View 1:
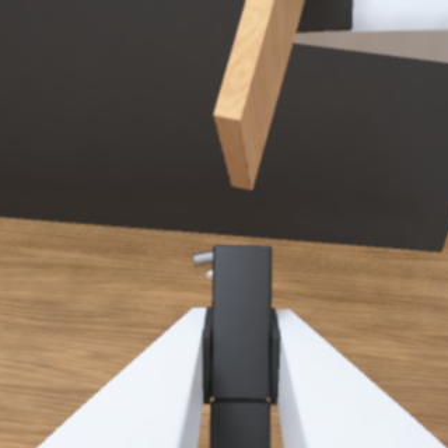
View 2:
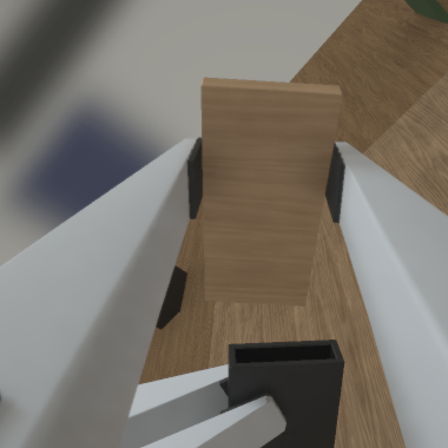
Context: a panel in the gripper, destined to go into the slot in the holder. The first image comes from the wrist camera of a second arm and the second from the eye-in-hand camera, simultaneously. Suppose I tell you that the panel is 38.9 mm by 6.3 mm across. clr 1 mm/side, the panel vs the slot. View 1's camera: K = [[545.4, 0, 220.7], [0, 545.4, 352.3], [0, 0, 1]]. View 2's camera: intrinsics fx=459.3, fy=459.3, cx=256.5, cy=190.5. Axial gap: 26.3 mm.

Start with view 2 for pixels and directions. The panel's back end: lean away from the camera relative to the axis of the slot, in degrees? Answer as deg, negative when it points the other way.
-14
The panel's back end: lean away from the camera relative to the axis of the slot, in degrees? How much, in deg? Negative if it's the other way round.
-14
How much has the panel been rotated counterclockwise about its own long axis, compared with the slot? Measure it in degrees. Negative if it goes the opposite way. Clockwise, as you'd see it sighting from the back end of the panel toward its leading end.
-6
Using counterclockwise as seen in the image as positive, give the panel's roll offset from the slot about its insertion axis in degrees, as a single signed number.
-6
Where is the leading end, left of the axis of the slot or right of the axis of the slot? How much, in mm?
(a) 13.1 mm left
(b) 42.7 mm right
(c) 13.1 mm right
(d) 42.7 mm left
a
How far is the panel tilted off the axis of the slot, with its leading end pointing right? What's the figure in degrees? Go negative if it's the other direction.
-2
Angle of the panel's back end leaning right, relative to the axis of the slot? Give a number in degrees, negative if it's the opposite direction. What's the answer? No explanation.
+2
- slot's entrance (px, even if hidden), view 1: [241, 267]
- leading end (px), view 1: [235, 157]
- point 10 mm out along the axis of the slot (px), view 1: [241, 233]
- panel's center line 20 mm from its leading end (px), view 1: [254, 87]
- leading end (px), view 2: [255, 297]
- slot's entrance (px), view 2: [285, 352]
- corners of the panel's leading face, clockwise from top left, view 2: [206, 288], [304, 294], [305, 306], [205, 301]
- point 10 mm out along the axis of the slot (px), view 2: [286, 333]
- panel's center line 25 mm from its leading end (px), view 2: [258, 251]
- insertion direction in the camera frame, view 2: [-0.03, 0.93, 0.38]
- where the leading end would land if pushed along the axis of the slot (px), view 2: [253, 350]
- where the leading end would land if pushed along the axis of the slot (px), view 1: [233, 256]
